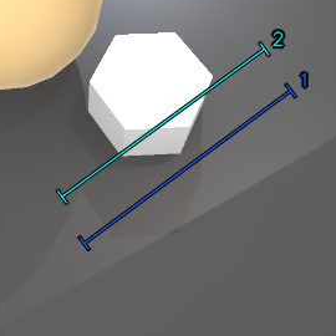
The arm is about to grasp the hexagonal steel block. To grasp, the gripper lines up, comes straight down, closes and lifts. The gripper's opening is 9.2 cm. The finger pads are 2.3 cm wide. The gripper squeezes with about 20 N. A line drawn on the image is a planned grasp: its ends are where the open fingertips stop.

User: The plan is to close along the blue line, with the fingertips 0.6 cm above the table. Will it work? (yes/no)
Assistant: no
